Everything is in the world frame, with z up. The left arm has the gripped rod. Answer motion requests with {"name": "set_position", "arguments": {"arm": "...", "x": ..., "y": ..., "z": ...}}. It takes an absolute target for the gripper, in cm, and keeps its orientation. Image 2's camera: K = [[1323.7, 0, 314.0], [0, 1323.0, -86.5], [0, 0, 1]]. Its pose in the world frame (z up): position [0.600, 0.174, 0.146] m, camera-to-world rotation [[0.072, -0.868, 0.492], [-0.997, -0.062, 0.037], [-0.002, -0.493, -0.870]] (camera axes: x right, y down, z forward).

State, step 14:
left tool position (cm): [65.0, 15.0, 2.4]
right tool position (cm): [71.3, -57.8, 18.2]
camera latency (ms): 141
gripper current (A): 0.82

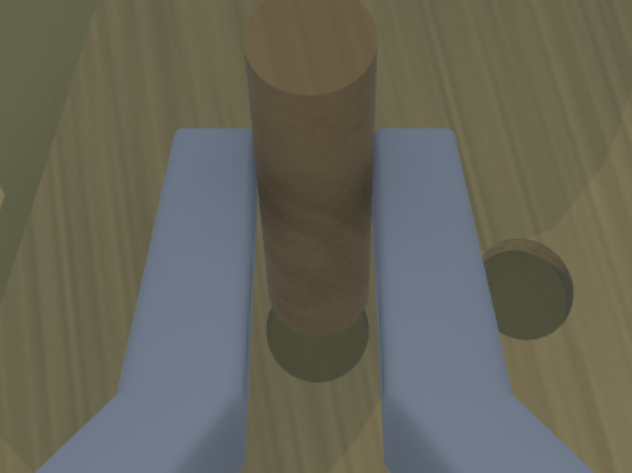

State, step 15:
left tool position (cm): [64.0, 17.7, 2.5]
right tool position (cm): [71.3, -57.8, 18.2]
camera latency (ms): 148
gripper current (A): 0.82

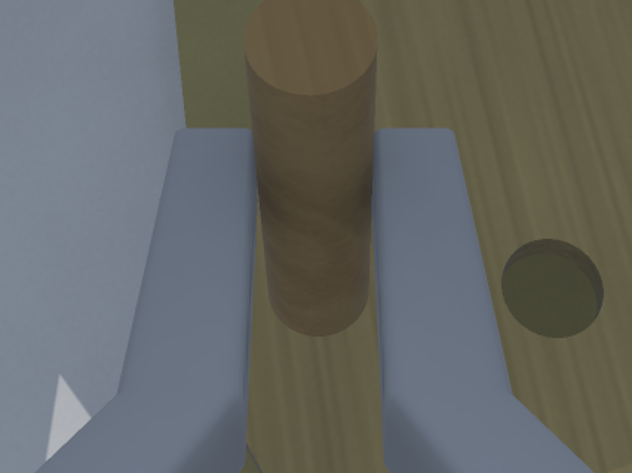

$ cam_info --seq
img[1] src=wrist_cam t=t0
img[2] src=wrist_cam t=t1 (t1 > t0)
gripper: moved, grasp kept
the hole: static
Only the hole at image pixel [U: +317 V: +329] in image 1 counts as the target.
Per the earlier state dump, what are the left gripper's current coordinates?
[64.0, 17.7, 2.5]
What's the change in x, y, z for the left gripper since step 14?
[-1.0, 2.7, 0.1]
